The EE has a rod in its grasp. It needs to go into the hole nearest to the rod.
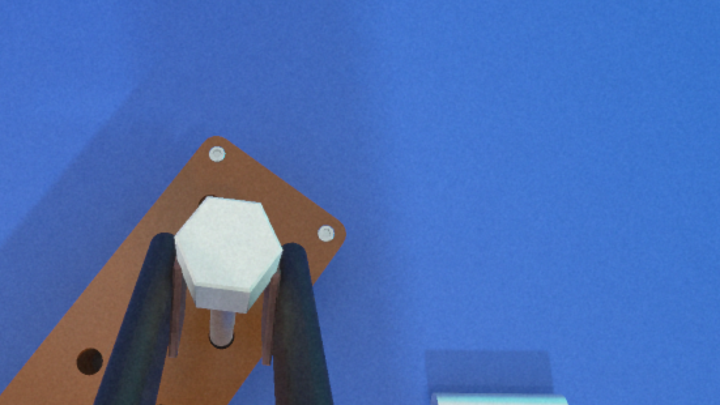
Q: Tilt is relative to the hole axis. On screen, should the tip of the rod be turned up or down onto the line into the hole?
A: up
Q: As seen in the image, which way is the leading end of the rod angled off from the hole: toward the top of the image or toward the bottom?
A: bottom
